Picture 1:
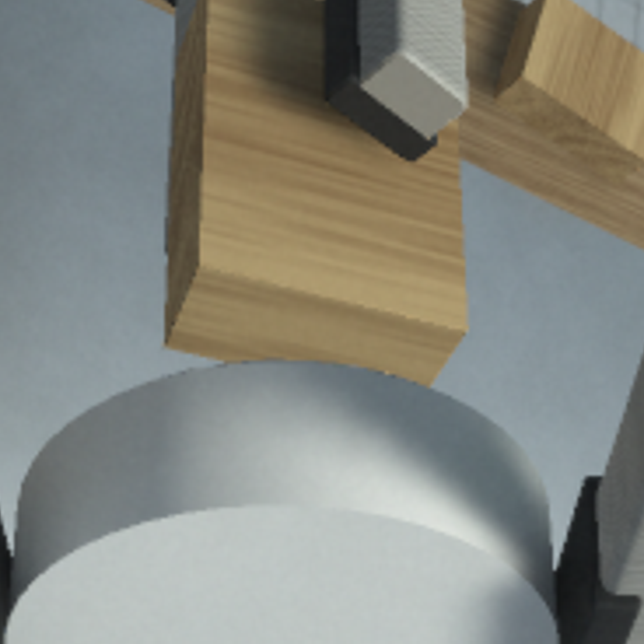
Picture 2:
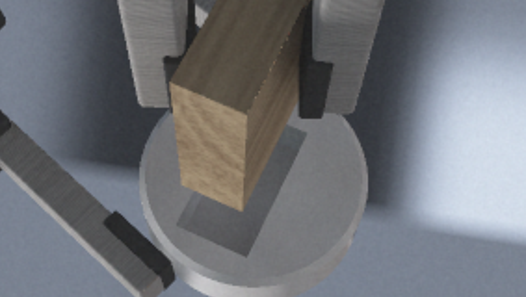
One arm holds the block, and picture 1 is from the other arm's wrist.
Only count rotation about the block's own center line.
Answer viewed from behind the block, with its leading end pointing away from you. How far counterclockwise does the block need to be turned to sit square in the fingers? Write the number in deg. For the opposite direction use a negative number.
23
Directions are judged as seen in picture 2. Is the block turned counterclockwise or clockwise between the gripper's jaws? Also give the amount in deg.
23° clockwise
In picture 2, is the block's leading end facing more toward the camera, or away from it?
away
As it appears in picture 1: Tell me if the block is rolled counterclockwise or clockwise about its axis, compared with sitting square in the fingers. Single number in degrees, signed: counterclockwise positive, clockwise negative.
23
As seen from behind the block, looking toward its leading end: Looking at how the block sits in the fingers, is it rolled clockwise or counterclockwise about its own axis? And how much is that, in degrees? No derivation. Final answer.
23° clockwise
